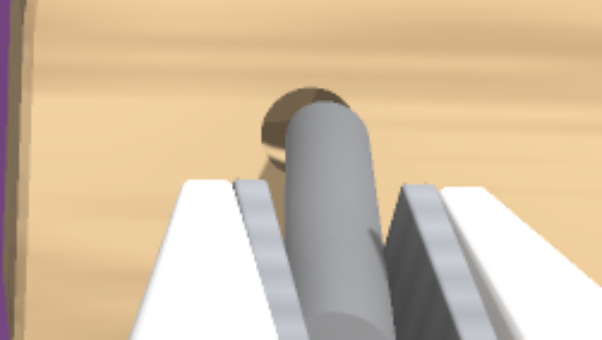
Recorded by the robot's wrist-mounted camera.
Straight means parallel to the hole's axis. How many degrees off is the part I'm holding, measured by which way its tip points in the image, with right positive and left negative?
15.1°
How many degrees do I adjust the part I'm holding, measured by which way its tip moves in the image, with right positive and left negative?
-15.1°
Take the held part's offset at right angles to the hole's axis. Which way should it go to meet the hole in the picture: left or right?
Left
